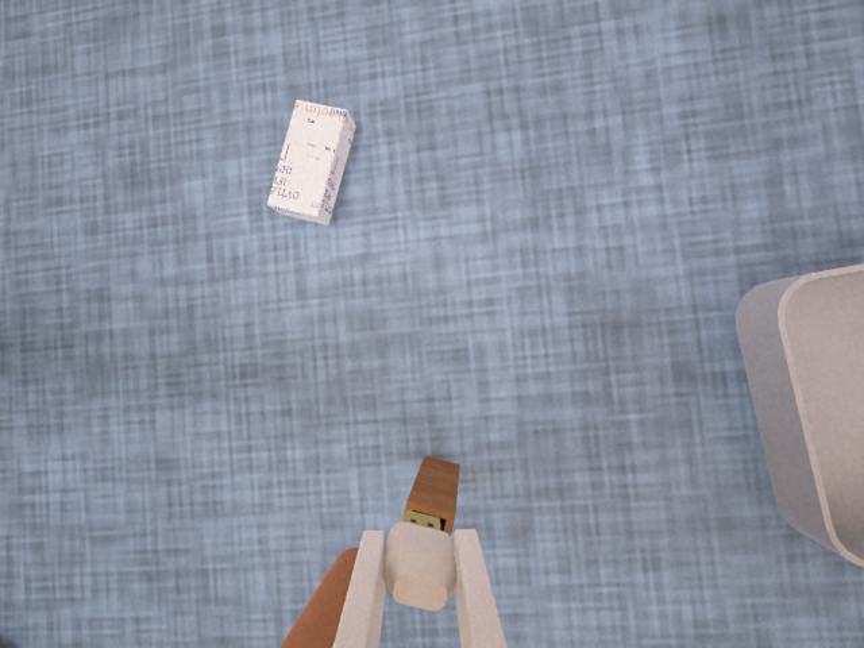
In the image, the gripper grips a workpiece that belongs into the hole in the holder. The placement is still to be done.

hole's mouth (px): (428, 521)
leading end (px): (420, 519)
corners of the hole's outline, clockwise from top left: (412, 509), (446, 519), (443, 532), (409, 523)
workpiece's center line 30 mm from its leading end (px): (420, 587)
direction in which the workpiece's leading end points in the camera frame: [-0.03, -0.02, 1.00]
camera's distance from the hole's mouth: 14.7 cm
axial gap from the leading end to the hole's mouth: 9.6 mm
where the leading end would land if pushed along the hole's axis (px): (423, 506)
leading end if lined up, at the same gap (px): (424, 535)
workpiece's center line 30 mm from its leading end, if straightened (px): (403, 578)
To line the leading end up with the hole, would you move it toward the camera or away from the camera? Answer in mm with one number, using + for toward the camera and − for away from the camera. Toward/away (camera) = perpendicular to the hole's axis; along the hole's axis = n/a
-4.3
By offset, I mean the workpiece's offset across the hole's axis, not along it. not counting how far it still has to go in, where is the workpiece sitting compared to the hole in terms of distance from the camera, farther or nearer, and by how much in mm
nearer, 4.3 mm
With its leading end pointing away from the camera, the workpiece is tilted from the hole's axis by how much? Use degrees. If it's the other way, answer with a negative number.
-2
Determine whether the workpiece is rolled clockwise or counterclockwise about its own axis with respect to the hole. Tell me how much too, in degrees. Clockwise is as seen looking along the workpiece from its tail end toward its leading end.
clockwise, 2°
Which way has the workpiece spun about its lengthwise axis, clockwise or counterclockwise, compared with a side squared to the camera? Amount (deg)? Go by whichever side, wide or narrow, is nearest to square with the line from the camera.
clockwise, 15°
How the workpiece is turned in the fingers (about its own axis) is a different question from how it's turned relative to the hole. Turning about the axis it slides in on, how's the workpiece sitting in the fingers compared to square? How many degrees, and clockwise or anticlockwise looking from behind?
15 degrees clockwise
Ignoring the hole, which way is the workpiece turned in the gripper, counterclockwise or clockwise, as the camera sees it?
It's turned clockwise in the gripper.
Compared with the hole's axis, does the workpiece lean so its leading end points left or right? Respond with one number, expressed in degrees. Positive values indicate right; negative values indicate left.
-8
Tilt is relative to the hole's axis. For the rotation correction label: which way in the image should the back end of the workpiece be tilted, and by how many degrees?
Left, 8°
